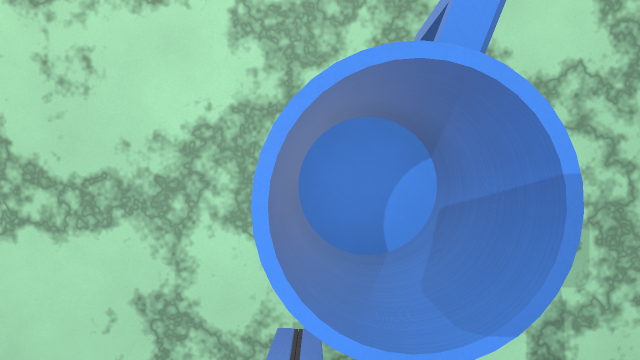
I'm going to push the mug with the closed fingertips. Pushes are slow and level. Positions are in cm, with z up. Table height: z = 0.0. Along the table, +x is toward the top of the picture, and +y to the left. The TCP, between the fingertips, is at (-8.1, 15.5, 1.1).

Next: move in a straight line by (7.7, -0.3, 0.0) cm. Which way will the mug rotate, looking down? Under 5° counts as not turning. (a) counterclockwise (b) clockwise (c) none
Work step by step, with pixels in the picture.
The push goes from (298, 350) to (306, 171).
In the picture, it goes mostly up.
The center of mass is at (385, 174). Projected to the push's height, it's at (374, 173).
The push's line passes left of the center of mass.
Pushing up, left of the center of mass, turns it clockwise.
Answer: b
